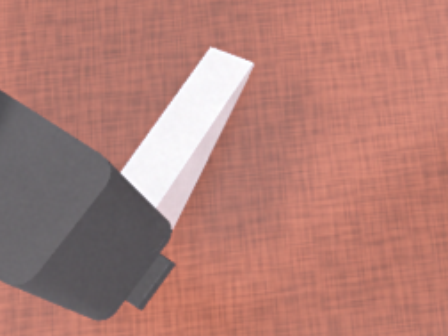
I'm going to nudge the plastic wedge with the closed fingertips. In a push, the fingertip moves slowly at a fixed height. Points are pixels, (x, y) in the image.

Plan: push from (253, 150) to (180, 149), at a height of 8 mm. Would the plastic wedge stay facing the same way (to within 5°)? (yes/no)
no
